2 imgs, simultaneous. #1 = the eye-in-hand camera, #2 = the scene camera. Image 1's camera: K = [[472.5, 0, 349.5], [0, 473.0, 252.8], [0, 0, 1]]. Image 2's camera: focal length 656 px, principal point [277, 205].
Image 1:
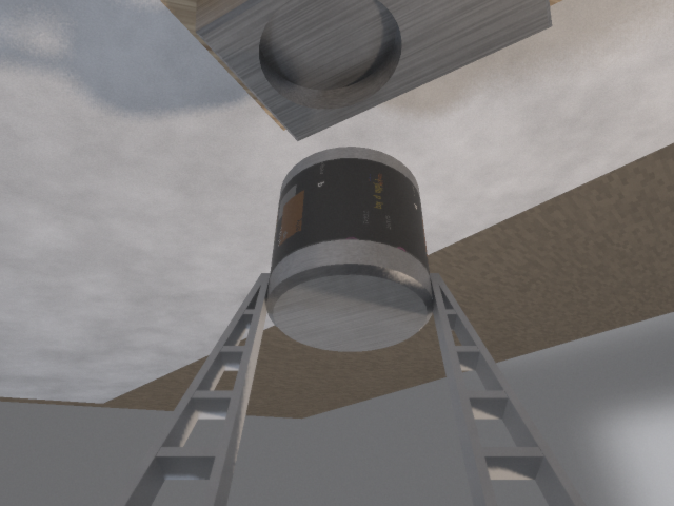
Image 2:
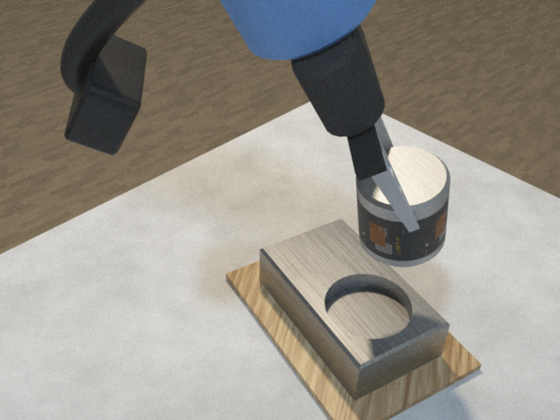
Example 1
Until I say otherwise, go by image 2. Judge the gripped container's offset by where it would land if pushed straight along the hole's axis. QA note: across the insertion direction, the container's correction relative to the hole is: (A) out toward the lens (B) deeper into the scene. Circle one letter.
A

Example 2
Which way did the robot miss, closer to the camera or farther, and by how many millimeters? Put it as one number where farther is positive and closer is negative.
+4.5 mm

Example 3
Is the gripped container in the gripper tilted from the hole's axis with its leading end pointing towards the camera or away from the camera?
away

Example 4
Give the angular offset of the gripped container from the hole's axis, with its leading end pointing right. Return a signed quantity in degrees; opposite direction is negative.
6
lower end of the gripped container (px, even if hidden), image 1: [350, 196]
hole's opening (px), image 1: [331, 56]
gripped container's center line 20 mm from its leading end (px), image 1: [350, 241]
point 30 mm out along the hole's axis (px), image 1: [340, 114]
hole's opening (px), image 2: [368, 304]
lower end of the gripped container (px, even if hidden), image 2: [401, 235]
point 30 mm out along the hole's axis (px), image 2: [373, 269]
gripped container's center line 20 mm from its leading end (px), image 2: [402, 211]
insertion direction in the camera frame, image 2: [-0.02, 0.78, 0.62]
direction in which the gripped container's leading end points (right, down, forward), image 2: [0.13, 0.69, 0.72]
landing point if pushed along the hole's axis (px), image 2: [389, 303]
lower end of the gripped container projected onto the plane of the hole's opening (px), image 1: [333, 83]

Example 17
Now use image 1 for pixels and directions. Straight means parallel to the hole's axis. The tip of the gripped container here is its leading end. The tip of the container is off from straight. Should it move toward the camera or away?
toward
